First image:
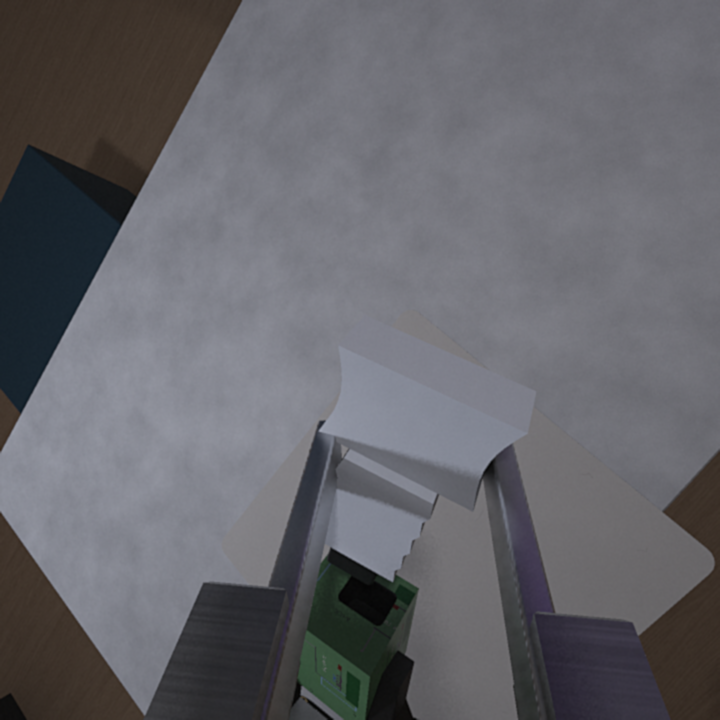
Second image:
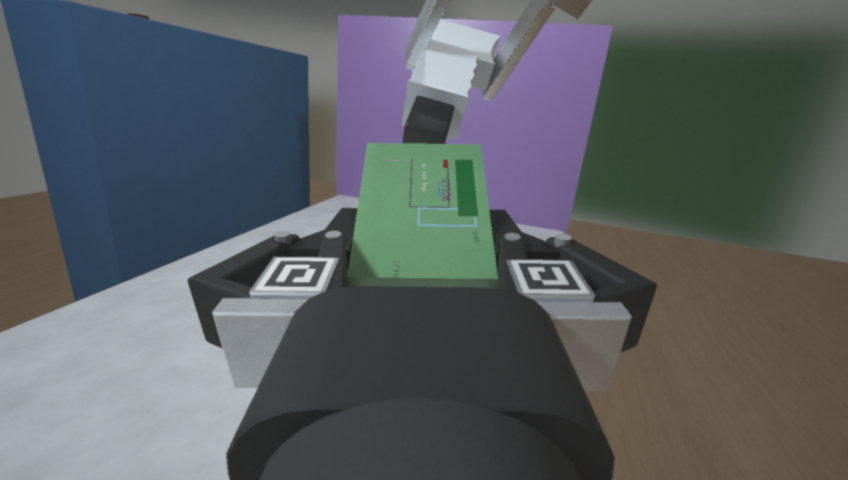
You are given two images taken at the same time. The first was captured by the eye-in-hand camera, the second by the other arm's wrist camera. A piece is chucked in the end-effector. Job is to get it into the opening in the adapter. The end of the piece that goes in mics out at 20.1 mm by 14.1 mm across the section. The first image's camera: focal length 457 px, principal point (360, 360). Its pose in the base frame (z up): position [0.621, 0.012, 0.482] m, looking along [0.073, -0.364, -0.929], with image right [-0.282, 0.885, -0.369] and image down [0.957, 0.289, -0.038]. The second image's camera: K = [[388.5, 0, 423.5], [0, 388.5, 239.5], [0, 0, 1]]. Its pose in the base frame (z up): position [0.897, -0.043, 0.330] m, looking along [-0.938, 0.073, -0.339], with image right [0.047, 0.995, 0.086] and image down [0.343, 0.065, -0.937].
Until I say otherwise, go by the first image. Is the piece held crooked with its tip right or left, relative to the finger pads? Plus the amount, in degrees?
left, 15°
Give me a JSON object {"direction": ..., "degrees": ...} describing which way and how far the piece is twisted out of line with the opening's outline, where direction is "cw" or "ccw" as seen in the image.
{"direction": "ccw", "degrees": 9}
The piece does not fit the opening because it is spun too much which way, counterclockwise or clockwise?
counterclockwise
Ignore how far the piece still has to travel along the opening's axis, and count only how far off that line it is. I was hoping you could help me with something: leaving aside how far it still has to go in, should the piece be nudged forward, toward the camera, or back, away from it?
back
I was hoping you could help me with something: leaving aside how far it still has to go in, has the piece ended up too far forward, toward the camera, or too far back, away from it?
forward
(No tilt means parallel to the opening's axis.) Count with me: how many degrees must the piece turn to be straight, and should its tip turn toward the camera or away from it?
6 degrees, toward the camera.
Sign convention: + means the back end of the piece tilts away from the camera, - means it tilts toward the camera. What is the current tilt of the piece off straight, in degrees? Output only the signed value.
-6
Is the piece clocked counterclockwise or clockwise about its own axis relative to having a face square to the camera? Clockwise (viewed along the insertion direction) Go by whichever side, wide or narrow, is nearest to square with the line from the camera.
clockwise
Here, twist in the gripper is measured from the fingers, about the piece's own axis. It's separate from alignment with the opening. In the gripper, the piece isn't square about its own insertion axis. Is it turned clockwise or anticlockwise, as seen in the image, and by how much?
clockwise, 18°
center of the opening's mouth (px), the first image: (367, 597)
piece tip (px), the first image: (355, 558)
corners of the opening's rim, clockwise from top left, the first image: (356, 568), (399, 595), (380, 628), (335, 598)
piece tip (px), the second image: (423, 141)
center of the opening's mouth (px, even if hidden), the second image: (434, 190)
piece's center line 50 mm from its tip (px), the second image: (442, 84)
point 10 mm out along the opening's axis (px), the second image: (434, 174)
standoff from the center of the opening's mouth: 28.9 mm
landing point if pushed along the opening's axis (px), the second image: (422, 184)
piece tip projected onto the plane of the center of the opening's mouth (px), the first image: (353, 597)
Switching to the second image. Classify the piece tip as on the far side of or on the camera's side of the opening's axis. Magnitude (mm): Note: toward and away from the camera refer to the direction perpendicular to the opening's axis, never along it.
camera's side, 3.8 mm
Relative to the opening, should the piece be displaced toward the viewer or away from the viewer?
Away from the viewer
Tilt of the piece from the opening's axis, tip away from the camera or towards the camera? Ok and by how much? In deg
0°
